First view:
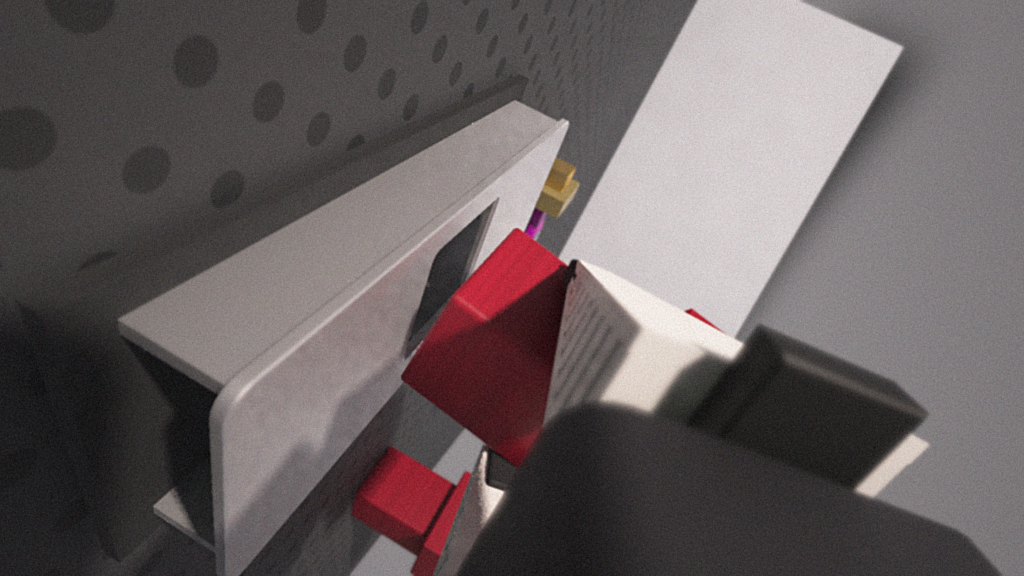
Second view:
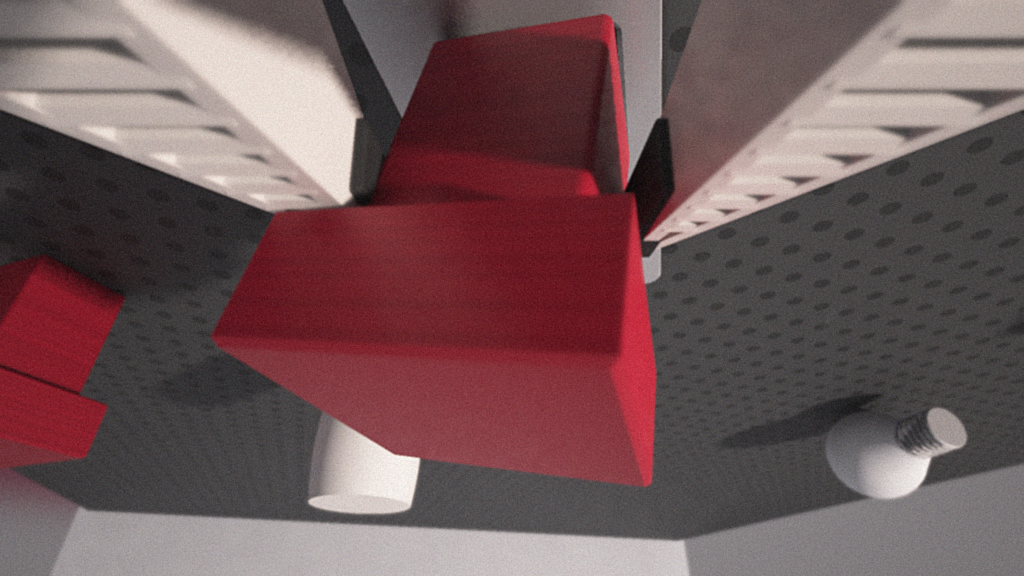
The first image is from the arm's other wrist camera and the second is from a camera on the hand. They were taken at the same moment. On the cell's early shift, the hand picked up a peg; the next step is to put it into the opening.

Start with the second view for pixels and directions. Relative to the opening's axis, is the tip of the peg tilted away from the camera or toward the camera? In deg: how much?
Toward, 1 deg

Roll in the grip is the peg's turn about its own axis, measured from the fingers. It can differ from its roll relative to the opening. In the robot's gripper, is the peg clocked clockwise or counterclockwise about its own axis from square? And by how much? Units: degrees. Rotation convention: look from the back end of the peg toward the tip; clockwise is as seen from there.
Counterclockwise, 16 deg

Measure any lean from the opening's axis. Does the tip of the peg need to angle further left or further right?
Further left

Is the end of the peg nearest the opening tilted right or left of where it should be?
right

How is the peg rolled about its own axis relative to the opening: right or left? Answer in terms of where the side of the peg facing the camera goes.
Left

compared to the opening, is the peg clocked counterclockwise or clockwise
counterclockwise

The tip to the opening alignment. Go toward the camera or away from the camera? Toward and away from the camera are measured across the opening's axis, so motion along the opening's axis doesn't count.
Away

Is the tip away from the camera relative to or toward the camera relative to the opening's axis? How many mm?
Toward, 7.6 mm

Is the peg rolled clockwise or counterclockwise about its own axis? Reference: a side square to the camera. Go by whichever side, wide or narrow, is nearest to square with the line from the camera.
Counterclockwise

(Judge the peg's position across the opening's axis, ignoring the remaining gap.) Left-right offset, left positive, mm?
1.0 mm

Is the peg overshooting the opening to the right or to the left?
left
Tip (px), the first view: (458, 300)
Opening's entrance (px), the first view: (452, 277)
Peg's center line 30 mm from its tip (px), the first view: (547, 368)
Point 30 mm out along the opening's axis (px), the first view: (546, 329)
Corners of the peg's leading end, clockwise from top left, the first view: (515, 227), (462, 304), (399, 376), (452, 295)
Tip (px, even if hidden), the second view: (538, 104)
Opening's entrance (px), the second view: (542, 114)
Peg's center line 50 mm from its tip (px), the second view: (494, 295)
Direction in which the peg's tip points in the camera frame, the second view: [0.18, -0.84, 0.50]
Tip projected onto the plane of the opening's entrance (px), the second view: (537, 88)
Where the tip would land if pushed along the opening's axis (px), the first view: (439, 290)
